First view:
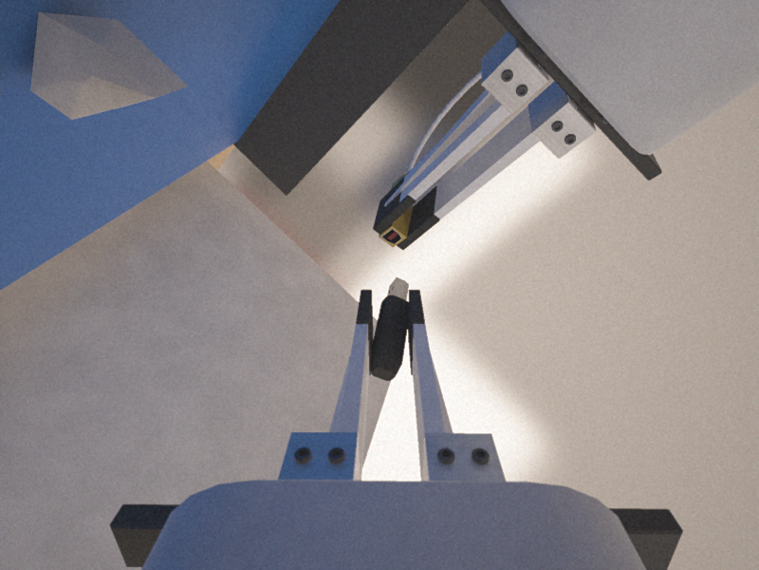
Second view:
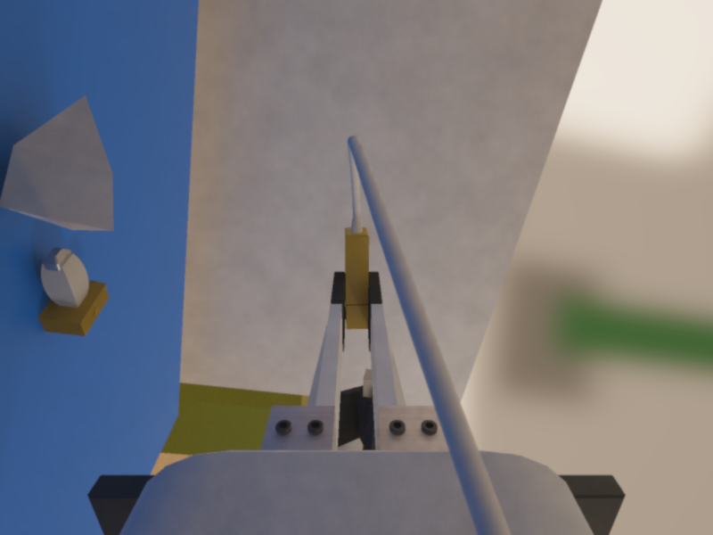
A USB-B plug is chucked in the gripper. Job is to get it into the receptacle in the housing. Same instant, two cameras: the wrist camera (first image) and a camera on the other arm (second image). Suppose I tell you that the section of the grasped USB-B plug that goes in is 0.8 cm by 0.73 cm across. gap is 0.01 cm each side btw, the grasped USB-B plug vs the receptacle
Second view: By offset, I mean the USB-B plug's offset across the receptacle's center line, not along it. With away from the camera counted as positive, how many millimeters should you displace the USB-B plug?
3.0 mm

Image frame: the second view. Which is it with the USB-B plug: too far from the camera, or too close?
Too close to the camera, 3.0 mm.

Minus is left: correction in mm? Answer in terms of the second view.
-7.8 mm

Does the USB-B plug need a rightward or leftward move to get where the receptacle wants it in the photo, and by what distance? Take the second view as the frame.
Leftward, 7.8 mm
